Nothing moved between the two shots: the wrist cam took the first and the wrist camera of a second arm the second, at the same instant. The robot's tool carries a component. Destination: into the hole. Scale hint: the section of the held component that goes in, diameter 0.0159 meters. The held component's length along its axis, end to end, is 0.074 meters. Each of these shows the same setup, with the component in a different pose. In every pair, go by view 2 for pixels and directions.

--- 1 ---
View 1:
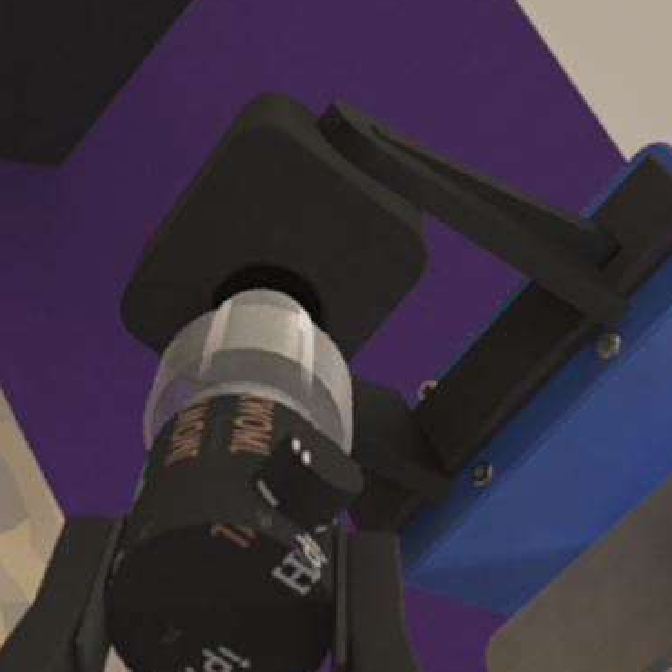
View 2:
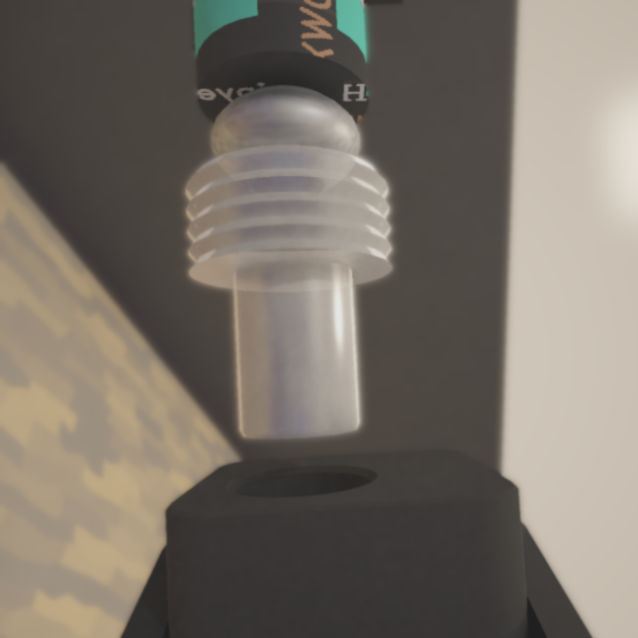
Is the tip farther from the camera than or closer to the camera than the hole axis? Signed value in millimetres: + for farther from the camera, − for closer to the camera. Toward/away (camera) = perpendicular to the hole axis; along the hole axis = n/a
0.0
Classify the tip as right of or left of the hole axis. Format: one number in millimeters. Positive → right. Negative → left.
0.0
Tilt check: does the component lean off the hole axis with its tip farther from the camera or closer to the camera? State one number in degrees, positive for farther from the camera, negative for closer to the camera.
0
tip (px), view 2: (300, 431)
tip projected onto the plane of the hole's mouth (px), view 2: (303, 479)
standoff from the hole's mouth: 6.3 mm

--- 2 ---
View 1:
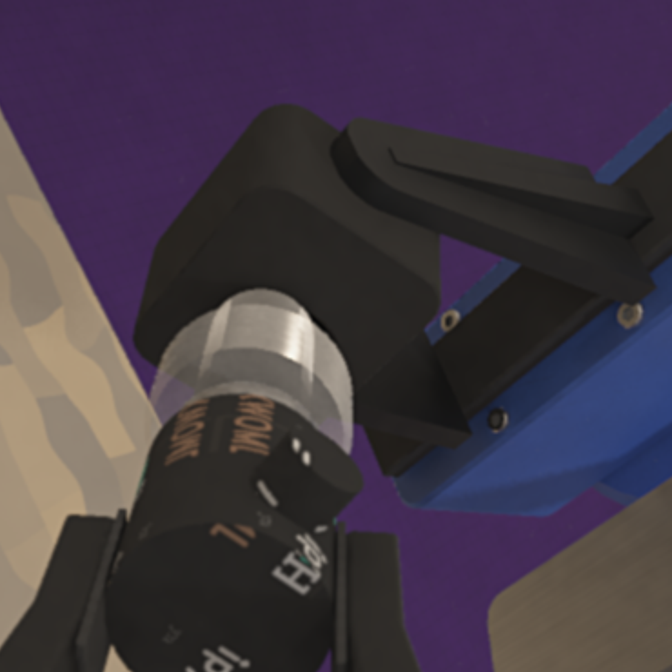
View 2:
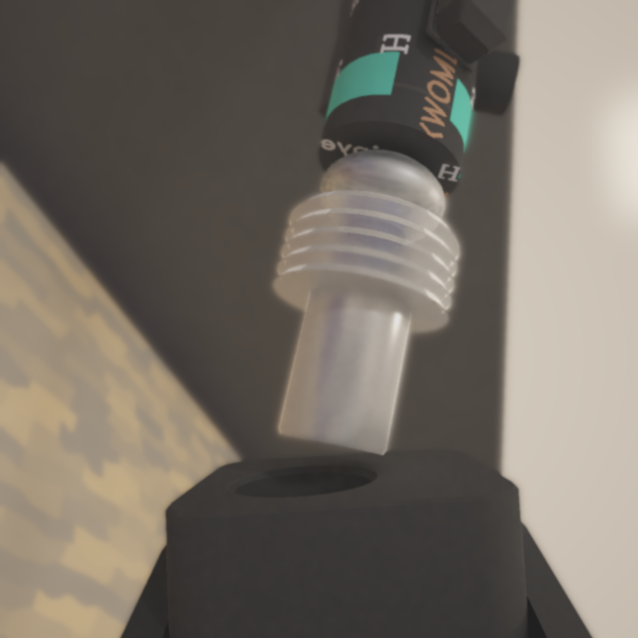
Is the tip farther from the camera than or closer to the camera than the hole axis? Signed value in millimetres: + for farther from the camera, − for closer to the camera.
+4.9
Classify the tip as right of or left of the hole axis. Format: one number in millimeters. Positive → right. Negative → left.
+4.1
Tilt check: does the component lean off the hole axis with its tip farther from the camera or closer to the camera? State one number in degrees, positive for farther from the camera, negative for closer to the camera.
-8
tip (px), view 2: (331, 444)
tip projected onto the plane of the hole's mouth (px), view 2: (332, 470)
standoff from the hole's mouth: 3.6 mm

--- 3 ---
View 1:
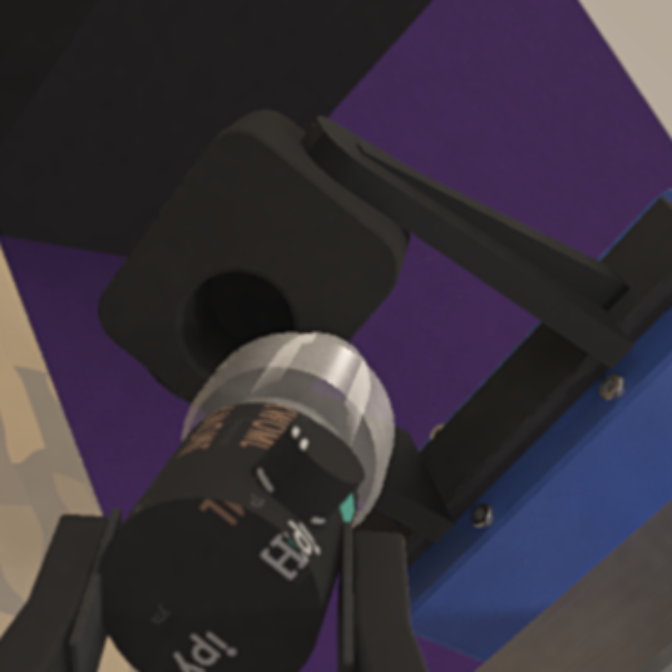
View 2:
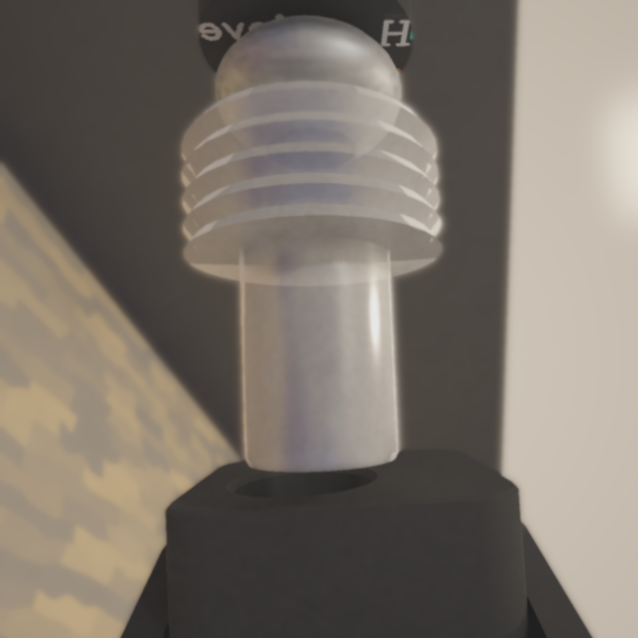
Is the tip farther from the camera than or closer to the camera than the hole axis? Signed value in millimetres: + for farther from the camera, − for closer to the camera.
-14.9
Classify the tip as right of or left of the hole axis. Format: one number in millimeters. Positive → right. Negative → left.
+2.4
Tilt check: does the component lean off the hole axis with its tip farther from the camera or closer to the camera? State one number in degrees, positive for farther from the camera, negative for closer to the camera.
-2
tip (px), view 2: (322, 459)
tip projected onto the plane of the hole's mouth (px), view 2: (325, 505)
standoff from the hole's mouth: 4.8 mm
